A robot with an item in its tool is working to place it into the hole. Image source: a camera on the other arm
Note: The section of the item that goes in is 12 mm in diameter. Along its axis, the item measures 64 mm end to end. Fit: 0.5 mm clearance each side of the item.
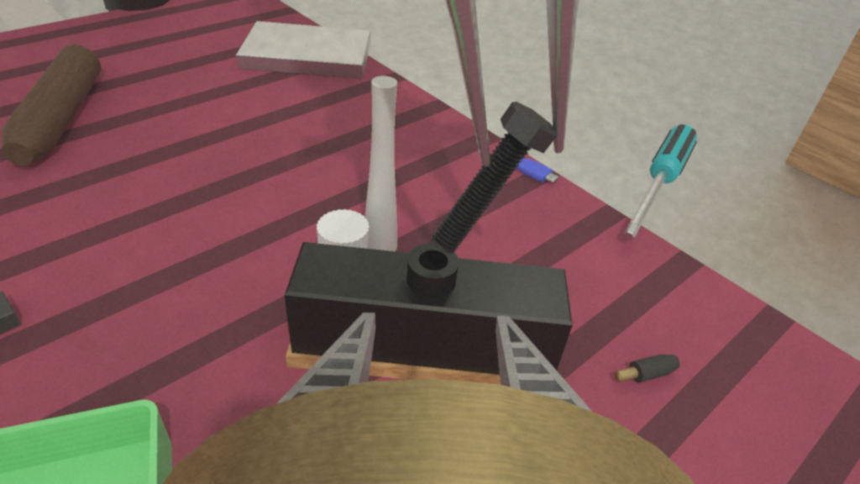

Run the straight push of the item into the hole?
Not yet. Swing the item's back end 27° to the left and 15° toward the viewer, pivoting on its lower end. Shift the item 3.1 mm to the left and 3.5 mm away from the viewer. Then push it straight in.

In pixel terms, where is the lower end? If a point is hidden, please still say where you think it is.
[442, 244]

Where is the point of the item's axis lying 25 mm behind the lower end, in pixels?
[476, 198]

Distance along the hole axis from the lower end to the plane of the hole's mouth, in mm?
12.6 mm

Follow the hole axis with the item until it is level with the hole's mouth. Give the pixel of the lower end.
[440, 266]

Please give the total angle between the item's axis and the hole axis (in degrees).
31
